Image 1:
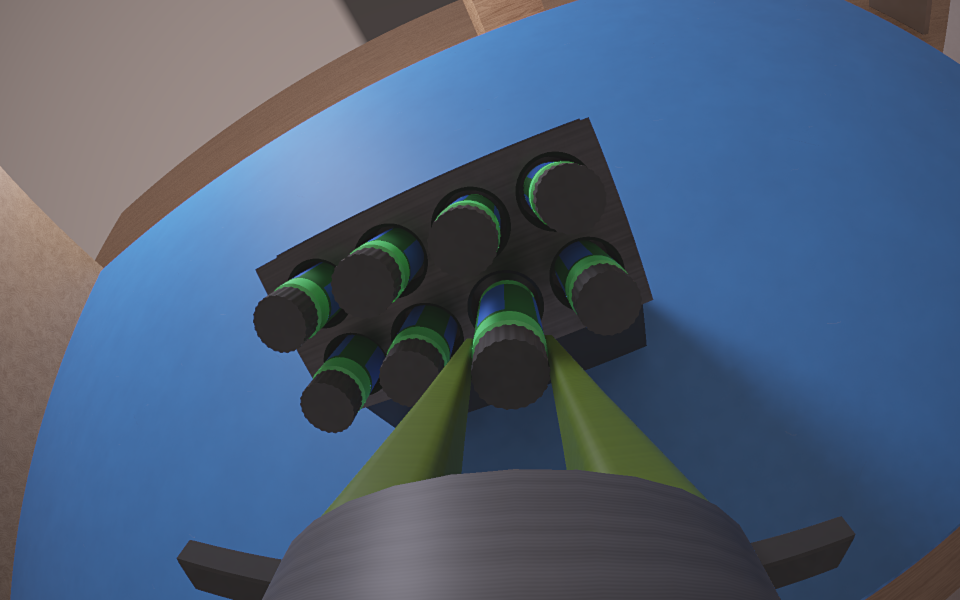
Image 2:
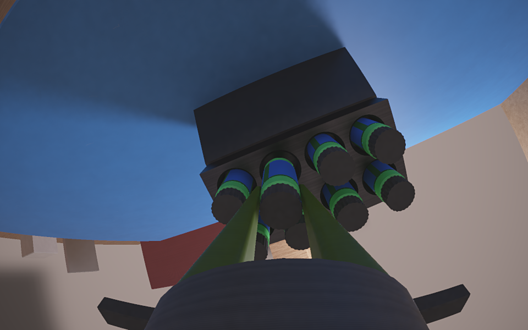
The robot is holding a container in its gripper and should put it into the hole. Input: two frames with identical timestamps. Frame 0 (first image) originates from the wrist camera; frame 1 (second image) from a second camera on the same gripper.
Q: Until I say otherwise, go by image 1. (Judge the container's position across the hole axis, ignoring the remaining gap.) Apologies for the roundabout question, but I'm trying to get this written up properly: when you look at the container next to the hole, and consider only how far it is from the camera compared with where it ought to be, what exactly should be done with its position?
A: Move it farther from the camera

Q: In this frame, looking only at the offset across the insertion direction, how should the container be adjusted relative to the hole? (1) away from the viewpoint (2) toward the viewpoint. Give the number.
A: 1

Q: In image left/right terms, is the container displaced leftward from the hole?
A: No

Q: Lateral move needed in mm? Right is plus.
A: -0.8 mm

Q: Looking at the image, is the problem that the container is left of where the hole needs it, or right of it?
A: It's right of it.
